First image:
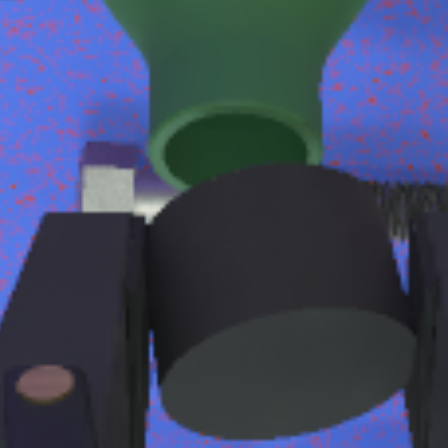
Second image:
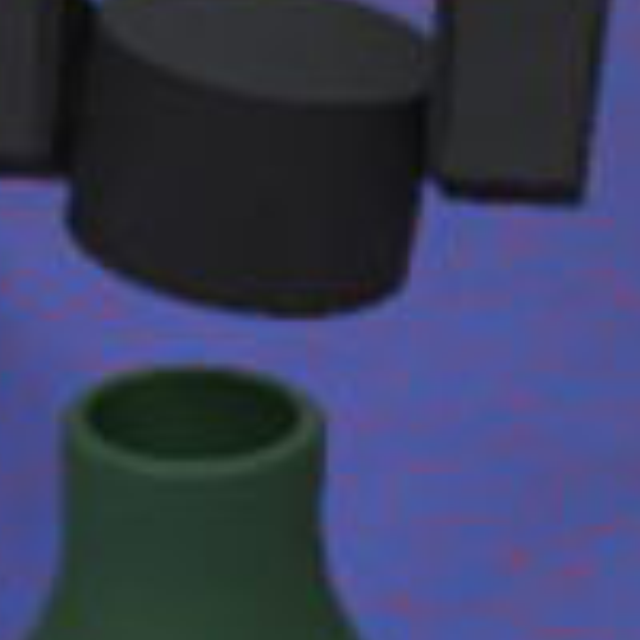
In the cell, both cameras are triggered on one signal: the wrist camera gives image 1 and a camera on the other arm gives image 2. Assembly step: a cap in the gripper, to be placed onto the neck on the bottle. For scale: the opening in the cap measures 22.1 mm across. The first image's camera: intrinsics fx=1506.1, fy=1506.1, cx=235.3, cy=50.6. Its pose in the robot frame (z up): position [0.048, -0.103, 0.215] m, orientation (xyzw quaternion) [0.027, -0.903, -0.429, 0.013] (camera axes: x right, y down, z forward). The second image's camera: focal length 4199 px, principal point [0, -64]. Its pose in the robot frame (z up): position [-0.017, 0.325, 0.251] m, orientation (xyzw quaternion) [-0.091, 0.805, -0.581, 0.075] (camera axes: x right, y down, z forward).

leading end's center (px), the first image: [261, 235]
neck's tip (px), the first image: [235, 156]
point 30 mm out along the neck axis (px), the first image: [235, 398]
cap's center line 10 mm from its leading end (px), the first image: [278, 315]
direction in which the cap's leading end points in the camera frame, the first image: [-0.16, -0.75, 0.64]
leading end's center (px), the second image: [235, 246]
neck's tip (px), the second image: [192, 415]
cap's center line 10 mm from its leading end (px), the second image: [256, 124]
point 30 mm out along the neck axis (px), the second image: [192, 44]
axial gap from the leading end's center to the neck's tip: 13 mm
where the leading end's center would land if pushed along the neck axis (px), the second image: [234, 399]
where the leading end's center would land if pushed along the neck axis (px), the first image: [260, 139]
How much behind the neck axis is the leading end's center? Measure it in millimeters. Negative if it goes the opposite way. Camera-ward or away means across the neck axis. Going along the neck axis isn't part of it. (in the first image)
-3
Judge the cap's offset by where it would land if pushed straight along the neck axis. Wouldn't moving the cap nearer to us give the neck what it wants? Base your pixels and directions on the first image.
No
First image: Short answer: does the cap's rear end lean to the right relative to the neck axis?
yes
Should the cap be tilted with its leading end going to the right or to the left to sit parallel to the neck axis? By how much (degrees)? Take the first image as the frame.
right, 9°
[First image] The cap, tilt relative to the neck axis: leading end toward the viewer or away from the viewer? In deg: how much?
away, 1°
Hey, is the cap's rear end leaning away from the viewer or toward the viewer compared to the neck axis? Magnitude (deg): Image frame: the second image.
0°
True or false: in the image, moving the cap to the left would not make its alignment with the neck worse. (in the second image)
True
